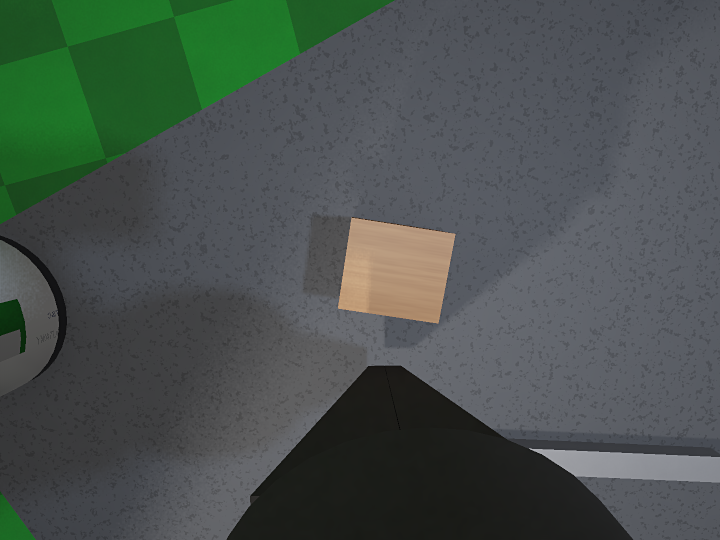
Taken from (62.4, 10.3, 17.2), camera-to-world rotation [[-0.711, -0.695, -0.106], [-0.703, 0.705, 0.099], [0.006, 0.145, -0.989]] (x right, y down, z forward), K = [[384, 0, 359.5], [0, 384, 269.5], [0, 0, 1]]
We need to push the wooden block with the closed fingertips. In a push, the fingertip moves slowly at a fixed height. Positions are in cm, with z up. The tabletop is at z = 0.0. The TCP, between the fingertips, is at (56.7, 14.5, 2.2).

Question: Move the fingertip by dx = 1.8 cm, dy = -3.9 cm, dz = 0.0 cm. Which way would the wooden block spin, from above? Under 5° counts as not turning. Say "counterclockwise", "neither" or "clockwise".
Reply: counterclockwise

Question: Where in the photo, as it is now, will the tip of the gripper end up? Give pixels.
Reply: (420, 286)

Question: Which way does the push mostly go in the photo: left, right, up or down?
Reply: up

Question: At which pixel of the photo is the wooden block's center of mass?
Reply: (392, 266)

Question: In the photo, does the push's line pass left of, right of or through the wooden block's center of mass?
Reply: Right of it
